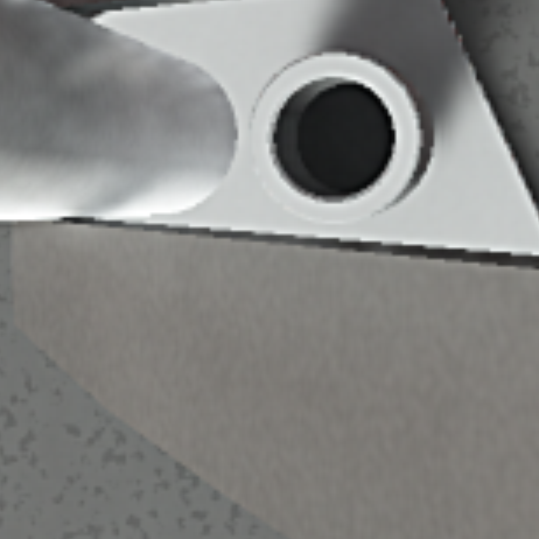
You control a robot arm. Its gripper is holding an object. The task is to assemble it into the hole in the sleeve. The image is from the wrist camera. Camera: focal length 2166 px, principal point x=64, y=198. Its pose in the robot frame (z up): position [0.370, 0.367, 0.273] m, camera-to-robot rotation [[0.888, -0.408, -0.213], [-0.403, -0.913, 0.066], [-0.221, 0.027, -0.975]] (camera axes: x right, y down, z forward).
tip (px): x=158, y=134
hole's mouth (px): x=333, y=137
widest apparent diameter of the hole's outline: 122 px
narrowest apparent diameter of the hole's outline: 120 px
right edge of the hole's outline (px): x=394, y=137
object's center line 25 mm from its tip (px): x=106, y=125
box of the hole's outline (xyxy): [273, 76, 394, 198]
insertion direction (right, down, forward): [0.22, -0.03, 0.97]
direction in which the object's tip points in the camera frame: [0.21, 0.00, 0.98]
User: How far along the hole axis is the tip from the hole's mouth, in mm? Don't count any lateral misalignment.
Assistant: Hard to tell when looking along the axis: roughly 61 to 89 mm. A look from the side would settle it.
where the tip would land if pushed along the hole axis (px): x=262, y=135
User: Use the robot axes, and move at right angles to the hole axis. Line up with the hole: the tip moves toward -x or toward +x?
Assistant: +x
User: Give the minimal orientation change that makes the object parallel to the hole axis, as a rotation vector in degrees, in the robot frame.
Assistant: [1, -1, 0]
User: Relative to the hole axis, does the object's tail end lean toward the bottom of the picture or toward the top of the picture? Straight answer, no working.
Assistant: up
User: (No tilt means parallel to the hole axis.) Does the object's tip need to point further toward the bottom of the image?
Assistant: No
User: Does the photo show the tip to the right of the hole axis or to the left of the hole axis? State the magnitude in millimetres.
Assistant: 8.6 mm left
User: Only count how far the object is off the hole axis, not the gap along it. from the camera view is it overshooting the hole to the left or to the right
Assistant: to the left
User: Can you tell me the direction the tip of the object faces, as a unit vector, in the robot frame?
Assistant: [-0.03, -0.02, -1.00]
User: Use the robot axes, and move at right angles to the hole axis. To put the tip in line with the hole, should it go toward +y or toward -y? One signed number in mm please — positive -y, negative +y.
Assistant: 3.7
